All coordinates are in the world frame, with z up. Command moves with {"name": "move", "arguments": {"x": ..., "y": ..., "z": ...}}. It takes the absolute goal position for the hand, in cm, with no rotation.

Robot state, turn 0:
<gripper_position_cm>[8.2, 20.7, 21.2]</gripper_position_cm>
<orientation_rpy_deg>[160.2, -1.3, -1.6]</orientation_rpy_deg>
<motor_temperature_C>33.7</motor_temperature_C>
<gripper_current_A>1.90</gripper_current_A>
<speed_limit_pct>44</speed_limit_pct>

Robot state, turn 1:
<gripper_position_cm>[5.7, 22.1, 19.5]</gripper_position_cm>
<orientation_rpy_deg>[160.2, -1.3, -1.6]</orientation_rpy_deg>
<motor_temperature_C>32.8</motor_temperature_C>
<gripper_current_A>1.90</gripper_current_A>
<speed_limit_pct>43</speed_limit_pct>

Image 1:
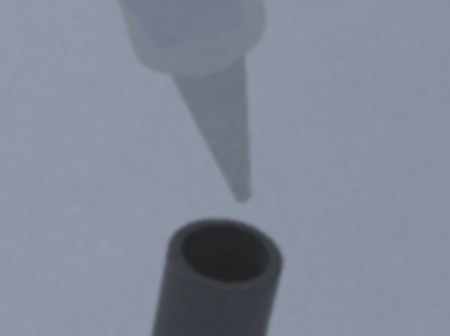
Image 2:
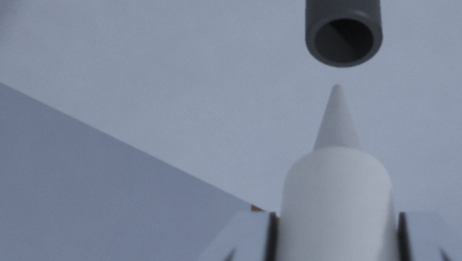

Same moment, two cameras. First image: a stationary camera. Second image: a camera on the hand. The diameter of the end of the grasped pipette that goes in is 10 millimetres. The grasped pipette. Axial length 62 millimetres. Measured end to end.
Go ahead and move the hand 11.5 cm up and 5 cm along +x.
{"name": "move", "arguments": {"x": 10.7, "y": 22.1, "z": 31.0}}
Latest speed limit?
43%
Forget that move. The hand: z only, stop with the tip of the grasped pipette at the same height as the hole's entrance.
{"name": "move", "arguments": {"x": 5.7, "y": 22.1, "z": 18.4}}
